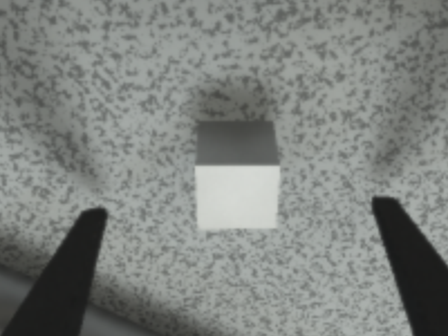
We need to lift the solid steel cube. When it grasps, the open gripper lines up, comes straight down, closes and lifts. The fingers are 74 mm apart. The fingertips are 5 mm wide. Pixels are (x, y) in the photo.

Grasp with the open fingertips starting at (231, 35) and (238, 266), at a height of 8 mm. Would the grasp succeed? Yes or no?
Yes
